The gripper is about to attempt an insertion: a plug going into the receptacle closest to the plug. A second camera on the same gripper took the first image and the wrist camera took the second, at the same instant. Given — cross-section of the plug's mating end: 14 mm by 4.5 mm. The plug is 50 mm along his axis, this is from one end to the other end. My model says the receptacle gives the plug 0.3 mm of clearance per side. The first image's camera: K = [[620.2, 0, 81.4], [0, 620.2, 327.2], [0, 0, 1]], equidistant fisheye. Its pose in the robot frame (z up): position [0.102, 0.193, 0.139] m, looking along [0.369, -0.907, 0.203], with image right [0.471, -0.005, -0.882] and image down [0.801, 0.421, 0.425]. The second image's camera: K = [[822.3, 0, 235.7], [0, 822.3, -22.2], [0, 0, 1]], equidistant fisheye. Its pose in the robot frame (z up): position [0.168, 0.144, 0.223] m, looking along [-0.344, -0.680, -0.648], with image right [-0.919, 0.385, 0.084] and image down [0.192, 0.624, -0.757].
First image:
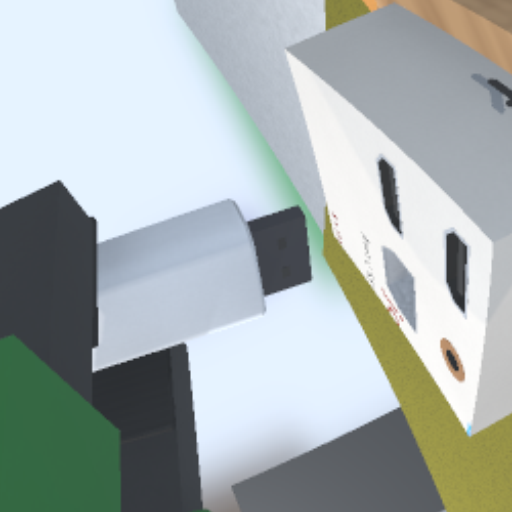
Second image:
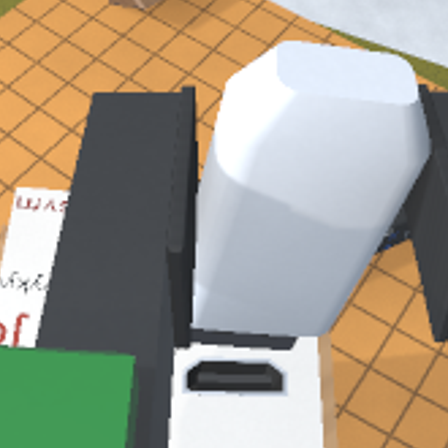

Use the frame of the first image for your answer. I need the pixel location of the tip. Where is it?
(304, 240)
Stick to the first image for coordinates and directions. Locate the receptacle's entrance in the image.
(389, 194)
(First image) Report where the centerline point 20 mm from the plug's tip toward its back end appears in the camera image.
(184, 280)
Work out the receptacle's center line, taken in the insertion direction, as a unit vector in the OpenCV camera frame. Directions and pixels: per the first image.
[0.88, -0.43, -0.20]
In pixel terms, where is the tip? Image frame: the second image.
(238, 333)
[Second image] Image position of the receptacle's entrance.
(235, 376)
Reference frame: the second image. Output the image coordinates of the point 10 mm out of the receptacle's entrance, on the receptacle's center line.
(241, 351)
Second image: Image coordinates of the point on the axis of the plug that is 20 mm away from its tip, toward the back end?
(273, 253)
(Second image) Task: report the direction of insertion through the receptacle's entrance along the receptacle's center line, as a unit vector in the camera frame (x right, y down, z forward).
[-0.08, 0.76, 0.65]
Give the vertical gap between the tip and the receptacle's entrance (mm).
16
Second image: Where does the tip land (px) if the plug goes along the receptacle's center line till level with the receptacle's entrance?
(229, 376)
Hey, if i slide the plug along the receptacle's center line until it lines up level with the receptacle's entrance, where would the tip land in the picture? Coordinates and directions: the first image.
(390, 198)
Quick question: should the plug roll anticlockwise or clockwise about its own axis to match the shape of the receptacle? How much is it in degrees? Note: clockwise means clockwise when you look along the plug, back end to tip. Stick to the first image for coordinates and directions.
0°
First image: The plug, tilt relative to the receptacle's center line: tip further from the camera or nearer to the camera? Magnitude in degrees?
2° further
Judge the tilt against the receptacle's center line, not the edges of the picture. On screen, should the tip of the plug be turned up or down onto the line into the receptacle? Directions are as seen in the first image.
up
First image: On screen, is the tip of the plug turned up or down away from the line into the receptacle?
down
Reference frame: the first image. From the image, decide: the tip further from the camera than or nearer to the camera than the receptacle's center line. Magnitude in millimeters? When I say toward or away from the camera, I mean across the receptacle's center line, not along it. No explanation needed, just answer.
1 mm further
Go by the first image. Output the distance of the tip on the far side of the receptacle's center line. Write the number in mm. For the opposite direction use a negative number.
1
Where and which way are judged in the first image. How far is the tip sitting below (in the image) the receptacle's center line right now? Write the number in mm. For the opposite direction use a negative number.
1
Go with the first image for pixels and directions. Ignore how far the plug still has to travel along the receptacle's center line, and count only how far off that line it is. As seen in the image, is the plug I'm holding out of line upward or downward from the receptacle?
downward
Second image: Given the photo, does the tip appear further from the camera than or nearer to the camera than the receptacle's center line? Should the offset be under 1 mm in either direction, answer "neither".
neither
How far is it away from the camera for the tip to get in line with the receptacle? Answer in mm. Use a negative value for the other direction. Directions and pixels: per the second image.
0
